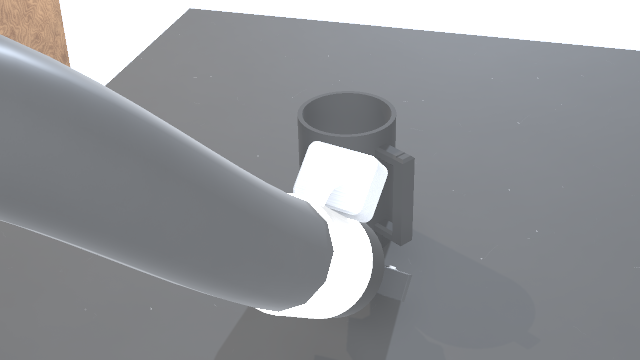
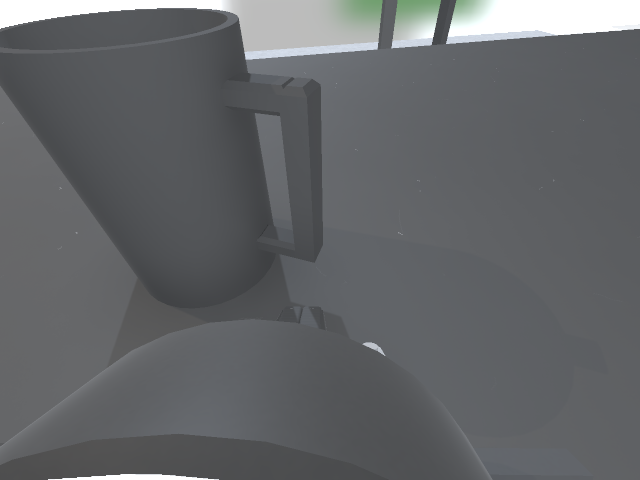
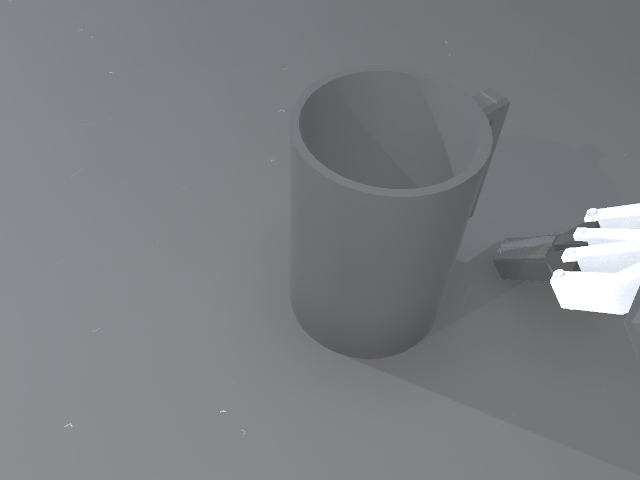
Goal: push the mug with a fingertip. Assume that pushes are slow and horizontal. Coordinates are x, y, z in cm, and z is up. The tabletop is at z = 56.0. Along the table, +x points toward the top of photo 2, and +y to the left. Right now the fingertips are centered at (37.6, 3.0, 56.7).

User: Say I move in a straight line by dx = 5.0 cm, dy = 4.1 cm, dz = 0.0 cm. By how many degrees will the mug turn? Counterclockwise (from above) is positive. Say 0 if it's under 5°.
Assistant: 7

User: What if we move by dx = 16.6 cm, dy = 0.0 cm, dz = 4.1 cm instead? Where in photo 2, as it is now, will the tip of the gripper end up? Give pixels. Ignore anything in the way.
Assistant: (309, 88)
